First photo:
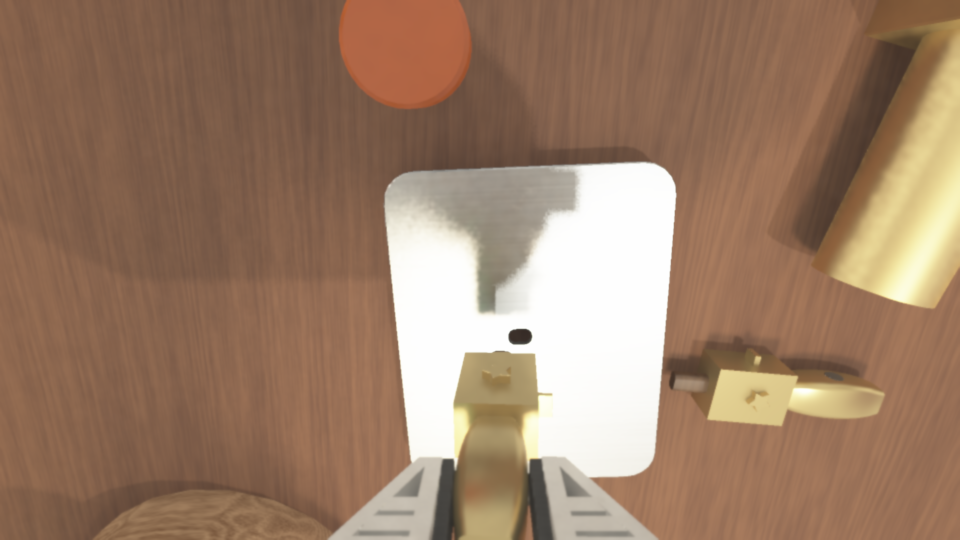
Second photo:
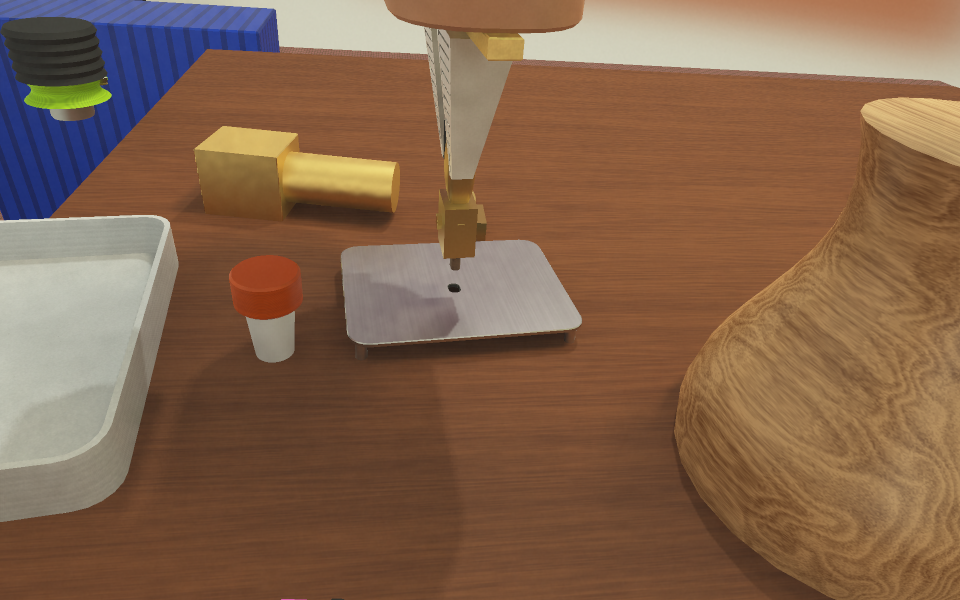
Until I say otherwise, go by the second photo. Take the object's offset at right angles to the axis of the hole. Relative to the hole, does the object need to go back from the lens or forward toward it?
Back from the lens, 6 mm.
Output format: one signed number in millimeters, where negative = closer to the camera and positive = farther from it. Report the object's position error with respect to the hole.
-6
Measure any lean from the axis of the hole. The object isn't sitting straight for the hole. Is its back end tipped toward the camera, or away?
Toward
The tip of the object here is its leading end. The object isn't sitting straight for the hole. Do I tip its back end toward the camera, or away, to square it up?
Away
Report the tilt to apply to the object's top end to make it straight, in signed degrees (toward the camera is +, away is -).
-4°
